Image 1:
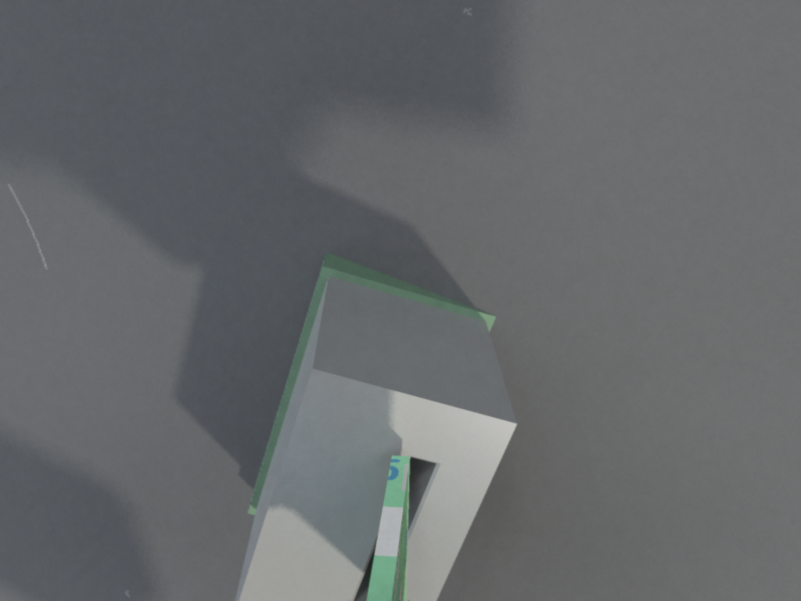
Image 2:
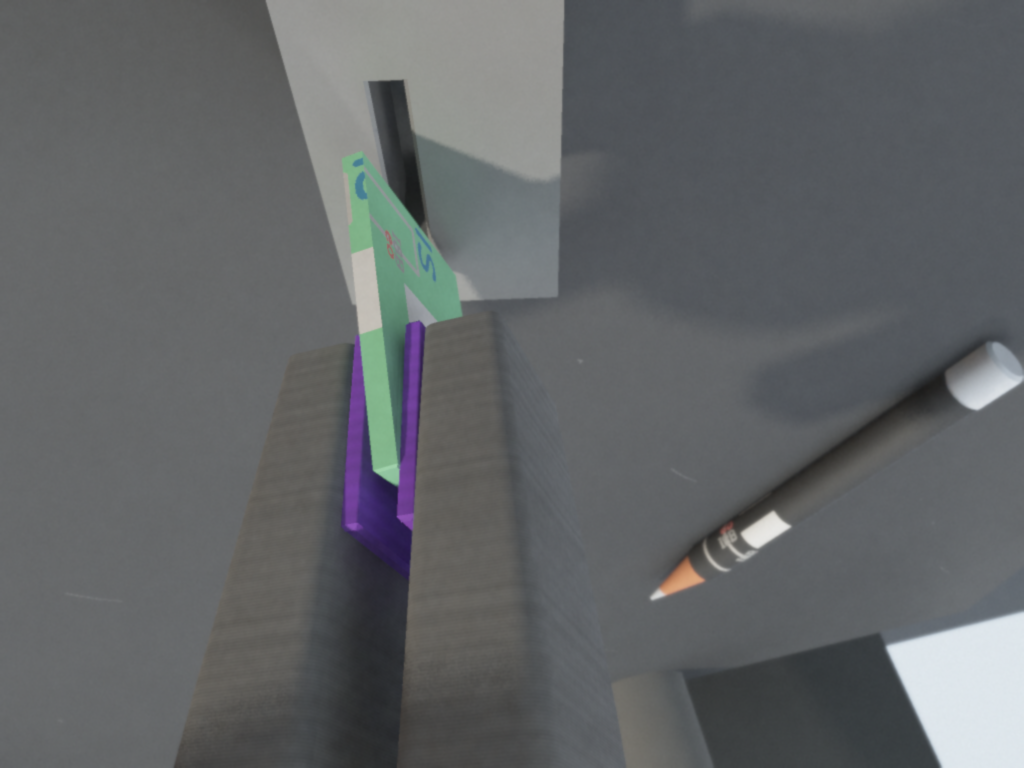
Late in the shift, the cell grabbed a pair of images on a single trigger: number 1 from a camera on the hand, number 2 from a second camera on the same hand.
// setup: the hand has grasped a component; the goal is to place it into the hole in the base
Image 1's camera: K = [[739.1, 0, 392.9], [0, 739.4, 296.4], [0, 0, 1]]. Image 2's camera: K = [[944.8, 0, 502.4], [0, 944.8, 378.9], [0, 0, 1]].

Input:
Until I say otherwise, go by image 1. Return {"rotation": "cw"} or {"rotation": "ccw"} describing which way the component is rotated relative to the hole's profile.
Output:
{"rotation": "ccw"}

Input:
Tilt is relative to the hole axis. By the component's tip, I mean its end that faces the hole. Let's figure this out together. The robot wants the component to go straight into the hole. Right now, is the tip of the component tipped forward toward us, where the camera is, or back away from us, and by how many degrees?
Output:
Back away from us, 7.5 degrees.

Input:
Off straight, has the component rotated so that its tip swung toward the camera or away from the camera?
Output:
Away from the camera

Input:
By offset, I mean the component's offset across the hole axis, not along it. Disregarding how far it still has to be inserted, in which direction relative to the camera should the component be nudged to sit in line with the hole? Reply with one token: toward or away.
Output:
away

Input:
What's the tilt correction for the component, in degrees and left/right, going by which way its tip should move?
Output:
5.5° left

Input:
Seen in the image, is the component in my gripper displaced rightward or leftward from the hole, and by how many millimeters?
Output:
Rightward, 0.9 mm

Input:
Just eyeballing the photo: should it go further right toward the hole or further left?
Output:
It should go further left.
